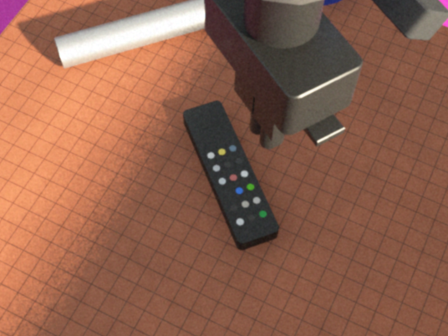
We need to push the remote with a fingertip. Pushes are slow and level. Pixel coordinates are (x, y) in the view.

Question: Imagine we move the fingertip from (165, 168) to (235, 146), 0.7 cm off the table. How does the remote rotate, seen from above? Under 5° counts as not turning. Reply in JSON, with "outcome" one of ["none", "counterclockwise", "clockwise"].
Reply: {"outcome": "clockwise"}
